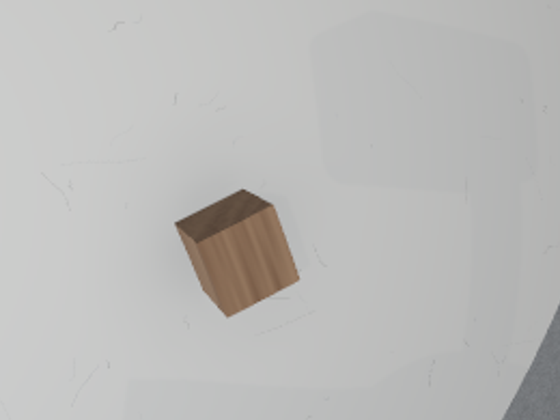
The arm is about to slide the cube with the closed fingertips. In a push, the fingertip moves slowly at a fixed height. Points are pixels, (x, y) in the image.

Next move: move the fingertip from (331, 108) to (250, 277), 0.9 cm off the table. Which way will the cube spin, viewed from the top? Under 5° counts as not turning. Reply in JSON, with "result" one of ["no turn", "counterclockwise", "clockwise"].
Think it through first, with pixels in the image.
In the image, it goes mostly down.
The center of mass is at (236, 250). Projected to the push's height, it's at (231, 247).
The push's line passes right of the center of mass.
Pushing down, right of the center of mass, turns it clockwise.
Answer: {"result": "clockwise"}
